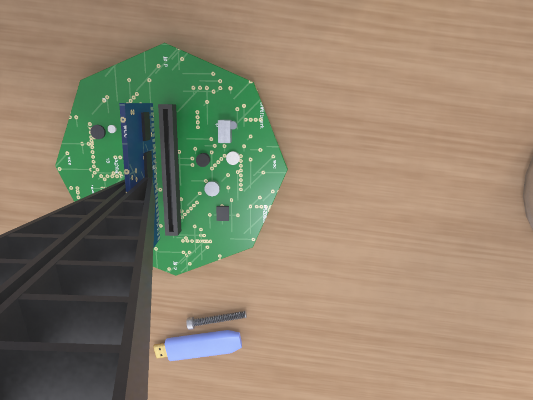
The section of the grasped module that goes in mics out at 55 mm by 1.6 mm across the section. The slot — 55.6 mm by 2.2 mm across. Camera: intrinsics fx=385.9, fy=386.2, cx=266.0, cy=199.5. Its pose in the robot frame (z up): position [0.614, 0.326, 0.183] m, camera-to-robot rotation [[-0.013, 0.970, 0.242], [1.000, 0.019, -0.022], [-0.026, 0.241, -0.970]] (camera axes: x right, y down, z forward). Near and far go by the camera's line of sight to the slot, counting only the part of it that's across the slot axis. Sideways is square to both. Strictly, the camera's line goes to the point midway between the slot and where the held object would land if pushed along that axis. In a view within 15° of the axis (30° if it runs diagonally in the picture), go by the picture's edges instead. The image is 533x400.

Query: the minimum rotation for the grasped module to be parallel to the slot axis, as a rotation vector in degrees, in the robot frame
[3, 0, 0]

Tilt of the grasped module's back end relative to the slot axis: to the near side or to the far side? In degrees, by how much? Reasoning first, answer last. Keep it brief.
Leading end at (154, 173)
10 mm back along its center line: (148, 178)
If it were straight, that would be at (146, 178)
The difference has a component of 1.2 px to the near side
At about 2.54 px/mm, that's 1.2 / 2.54 = 0.5 mm
Its back end leans asin(0.5 / 10) = 3° that way, so its leading end points to the far side
Answer: 3° to the near side

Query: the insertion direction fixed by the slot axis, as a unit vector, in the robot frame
[0.00, 0.00, -1.00]

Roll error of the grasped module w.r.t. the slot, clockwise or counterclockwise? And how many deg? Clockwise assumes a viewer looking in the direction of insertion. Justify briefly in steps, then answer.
Across its leading end, its midline runs from (151, 105) to (158, 237)
Matched to the slot, that would run from (150, 105) to (158, 237)
So it's rolled about 0°
Answer: 0°
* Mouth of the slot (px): (168, 172)
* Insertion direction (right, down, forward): [0.03, -0.24, 0.97]
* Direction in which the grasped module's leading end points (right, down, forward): [-0.03, -0.24, 0.97]
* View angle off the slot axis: 19°
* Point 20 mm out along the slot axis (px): (154, 181)
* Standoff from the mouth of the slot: 17.5 mm
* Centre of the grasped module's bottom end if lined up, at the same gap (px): (156, 180)
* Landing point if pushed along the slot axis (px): (166, 166)
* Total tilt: 3°
